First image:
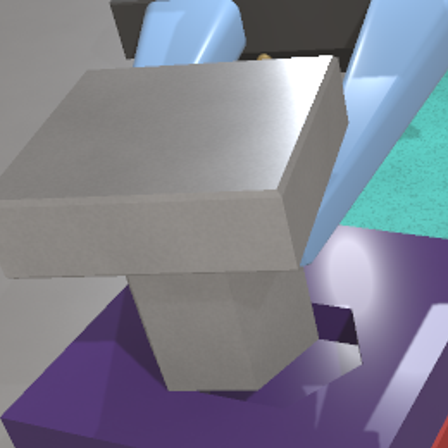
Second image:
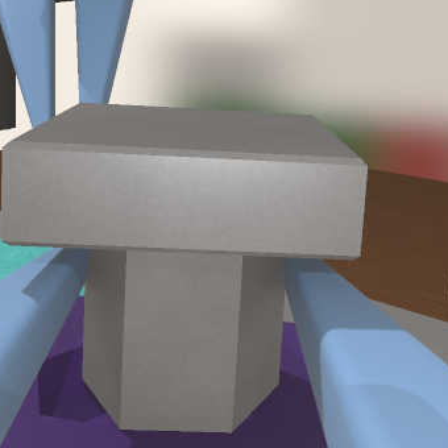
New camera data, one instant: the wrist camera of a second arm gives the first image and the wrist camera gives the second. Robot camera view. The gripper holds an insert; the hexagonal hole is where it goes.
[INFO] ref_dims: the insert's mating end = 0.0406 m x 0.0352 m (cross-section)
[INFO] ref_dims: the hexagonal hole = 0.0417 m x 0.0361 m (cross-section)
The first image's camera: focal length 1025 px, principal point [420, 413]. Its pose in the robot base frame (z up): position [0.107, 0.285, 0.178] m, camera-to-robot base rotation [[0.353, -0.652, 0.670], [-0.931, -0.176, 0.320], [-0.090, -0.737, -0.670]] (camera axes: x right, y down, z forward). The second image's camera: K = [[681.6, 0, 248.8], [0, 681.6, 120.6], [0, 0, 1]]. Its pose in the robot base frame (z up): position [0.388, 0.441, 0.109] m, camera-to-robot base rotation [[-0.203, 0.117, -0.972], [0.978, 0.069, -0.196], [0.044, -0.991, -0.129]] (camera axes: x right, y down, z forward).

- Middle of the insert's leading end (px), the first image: [232, 340]
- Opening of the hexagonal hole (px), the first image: [278, 349]
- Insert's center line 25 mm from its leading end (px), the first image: [206, 247]
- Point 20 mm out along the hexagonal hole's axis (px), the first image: [261, 275]
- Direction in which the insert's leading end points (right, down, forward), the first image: [0.11, 0.74, 0.66]
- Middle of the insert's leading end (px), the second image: [181, 381]
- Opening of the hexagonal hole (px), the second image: [128, 376]
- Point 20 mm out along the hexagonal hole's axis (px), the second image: [130, 284]
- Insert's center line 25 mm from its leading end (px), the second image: [186, 265]
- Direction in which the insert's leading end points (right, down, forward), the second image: [-0.06, 0.99, 0.13]
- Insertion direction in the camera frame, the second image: [-0.04, 0.99, 0.13]
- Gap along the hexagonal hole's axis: 0.5 mm
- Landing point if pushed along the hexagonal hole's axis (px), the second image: [181, 383]
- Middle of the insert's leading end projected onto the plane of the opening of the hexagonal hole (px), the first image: [233, 341]
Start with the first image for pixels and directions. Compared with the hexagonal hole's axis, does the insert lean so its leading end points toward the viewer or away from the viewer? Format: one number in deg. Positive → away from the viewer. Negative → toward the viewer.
-1
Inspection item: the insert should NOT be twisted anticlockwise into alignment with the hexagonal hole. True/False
True
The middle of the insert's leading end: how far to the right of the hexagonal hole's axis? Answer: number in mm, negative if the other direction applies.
-9.5
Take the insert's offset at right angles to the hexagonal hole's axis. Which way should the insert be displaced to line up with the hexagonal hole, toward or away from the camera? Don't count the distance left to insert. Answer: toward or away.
toward
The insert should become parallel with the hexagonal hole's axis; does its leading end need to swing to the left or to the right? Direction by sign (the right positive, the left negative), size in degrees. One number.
-1
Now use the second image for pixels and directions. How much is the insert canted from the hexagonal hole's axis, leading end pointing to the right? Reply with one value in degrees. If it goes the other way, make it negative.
-1
